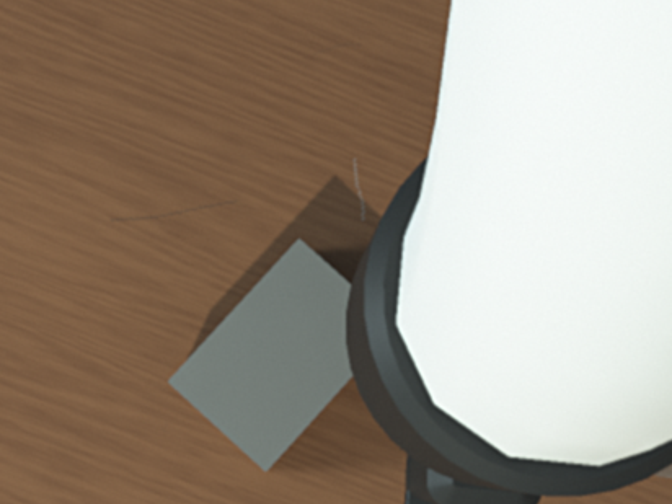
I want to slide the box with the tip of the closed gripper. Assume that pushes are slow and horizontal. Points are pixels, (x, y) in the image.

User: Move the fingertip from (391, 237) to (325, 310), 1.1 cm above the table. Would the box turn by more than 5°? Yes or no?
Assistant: No
